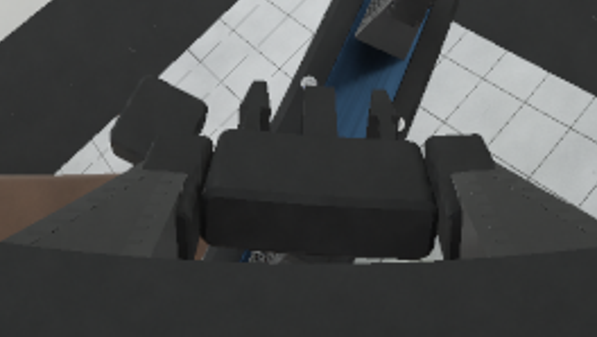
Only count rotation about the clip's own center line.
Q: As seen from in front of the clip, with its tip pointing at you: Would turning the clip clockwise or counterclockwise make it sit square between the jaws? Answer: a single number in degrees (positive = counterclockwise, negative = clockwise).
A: -5
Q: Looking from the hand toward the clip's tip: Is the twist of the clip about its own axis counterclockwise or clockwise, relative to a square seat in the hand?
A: clockwise
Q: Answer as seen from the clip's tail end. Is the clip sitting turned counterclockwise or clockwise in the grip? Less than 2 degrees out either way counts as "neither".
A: clockwise
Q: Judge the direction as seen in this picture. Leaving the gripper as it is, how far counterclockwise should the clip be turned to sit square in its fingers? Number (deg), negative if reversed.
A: 5
